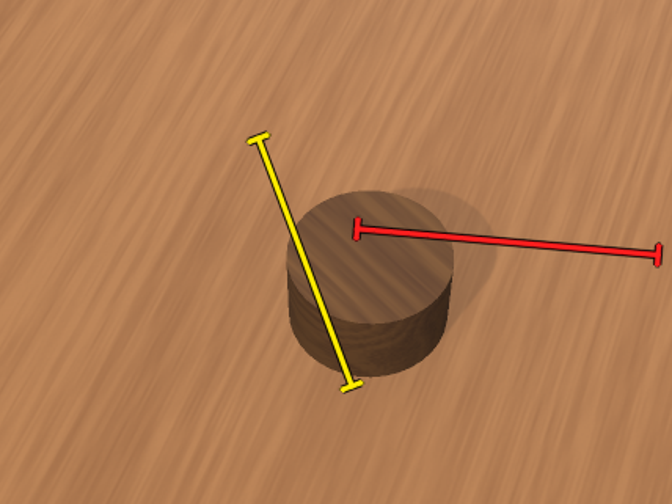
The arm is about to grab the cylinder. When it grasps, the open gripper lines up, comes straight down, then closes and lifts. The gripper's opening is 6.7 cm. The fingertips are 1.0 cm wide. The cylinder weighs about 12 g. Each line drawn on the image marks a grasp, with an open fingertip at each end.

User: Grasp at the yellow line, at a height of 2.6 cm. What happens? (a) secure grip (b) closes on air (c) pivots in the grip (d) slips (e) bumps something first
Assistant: b
